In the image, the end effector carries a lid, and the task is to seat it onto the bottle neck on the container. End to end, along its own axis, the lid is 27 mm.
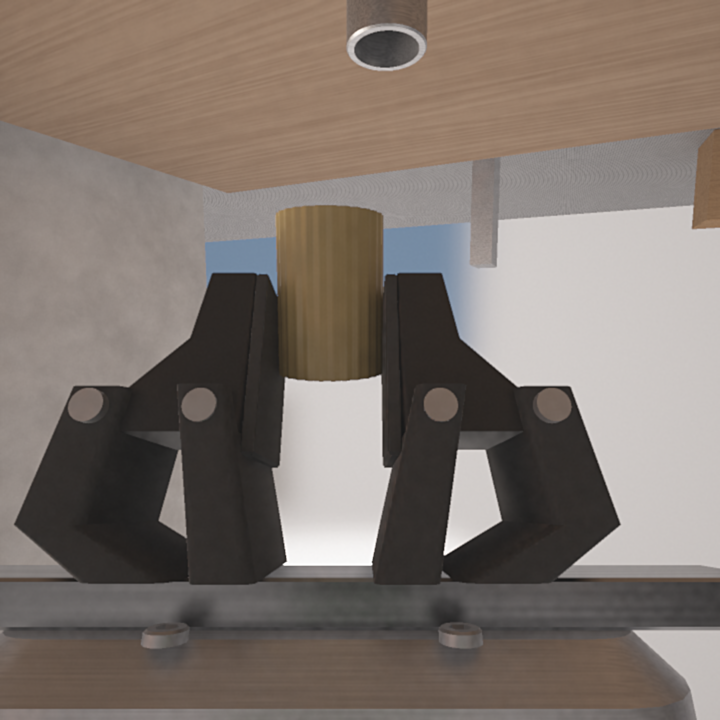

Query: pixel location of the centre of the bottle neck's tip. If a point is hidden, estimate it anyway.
(386, 50)

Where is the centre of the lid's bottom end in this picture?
(330, 216)

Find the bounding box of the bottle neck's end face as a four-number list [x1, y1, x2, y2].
[346, 25, 426, 71]

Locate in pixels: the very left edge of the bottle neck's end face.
(346, 50)

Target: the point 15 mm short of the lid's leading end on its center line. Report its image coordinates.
(330, 304)

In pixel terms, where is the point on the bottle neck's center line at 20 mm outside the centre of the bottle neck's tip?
(385, 174)

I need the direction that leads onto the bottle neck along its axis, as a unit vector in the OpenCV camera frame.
[0.00, -0.99, -0.11]

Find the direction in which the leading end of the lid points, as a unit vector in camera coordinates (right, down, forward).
[0.00, -0.99, -0.11]

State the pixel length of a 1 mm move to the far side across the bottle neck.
3.4

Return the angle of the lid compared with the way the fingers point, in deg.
26°

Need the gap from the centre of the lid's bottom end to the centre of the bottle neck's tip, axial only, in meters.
0.027 m

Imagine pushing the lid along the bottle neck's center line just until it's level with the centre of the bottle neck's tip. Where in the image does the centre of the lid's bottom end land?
(328, 45)

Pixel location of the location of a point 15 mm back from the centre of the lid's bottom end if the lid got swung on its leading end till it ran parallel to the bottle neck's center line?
(330, 304)

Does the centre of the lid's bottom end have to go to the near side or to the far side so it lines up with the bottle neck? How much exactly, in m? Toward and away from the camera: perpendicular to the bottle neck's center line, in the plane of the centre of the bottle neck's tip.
Far side, 0.001 m

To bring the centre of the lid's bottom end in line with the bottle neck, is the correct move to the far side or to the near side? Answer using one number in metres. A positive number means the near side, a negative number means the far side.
-0.001

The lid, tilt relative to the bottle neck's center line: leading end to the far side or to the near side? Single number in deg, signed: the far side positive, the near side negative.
0
